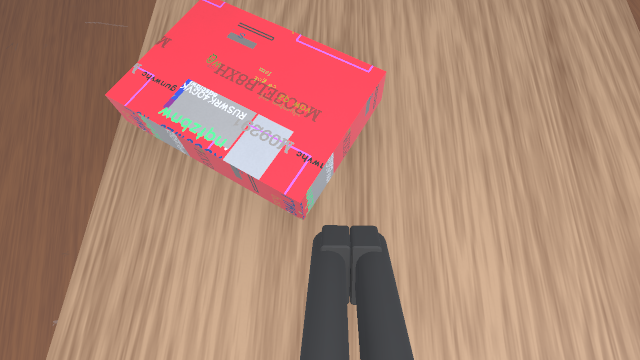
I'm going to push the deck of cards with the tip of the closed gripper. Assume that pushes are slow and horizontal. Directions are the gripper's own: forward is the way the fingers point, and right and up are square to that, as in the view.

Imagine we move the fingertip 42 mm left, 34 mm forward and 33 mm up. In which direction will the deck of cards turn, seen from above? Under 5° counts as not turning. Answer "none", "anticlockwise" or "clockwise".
clockwise
